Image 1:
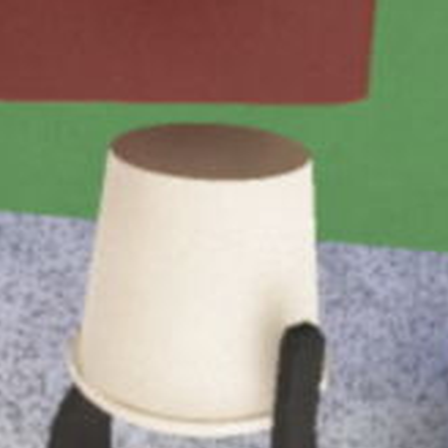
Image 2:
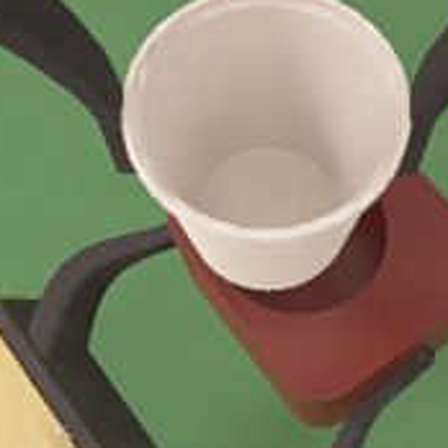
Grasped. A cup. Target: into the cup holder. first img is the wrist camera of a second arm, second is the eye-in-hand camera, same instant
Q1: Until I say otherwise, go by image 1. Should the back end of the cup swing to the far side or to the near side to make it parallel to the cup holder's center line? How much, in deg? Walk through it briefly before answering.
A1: Leading end at (210, 148)
30 mm back along its center line: (200, 315)
If it were straight, that would be at (206, 319)
The difference has a component of 3.2 px to the far side
At about 2.55 px/mm, that's 3.2 / 2.55 = 1.3 mm
Its back end leans asin(1.3 / 30) = 2° that way, so its leading end points to the near side
So: 2 degrees to the near side
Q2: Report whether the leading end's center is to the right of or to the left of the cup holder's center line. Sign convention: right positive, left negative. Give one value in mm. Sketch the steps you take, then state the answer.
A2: Leading end at (210, 148), cup holder at (193, 77)
Gap along the axis ≈ 10.4 mm
Pushed straight in, it lands at (211, 83)
Its miss has a component of 18.7 px right
Scale that way ≈ 6.32 px/mm
Offset = 18.7 / 6.32 = 3.0 mm
So: +3.0
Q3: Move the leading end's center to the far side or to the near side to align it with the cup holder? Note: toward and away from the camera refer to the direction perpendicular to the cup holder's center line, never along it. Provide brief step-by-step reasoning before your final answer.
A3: Image 1: leading end at (210, 148), cup holder at (193, 77)
Image 2: leading end at (268, 216), cup holder at (300, 232)
Let g be the gap along the axis, d the offset away from image 1's camera, and s the offset to the right in image 1
s ≈ 3.0 mm
In image 1 it looks 11.2 mm out along the axis: 0.99 g - 0.16 d = 11.2
In image 2 it looks -6.3 mm across the axis (right is positive): 0.81 d - 0.58 s = -6.3
Solving: g = 10.4 mm, d = -5.6 mm
So: far side
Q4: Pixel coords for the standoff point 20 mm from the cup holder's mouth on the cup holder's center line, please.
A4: (191, 195)
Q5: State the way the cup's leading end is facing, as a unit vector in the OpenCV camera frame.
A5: [0.04, -0.93, -0.37]
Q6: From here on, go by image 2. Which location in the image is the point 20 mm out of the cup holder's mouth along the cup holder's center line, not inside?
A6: (298, 187)
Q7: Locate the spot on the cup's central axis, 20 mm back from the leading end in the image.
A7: (267, 166)
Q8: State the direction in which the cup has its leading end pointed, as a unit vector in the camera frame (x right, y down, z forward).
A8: [-0.01, 0.25, 0.97]
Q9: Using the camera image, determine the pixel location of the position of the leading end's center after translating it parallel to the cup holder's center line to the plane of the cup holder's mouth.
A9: (271, 238)
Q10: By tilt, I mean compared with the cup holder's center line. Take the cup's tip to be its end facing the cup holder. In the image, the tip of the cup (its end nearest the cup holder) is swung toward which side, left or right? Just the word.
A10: left
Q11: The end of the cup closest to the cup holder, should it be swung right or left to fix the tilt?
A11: It should be swung right.
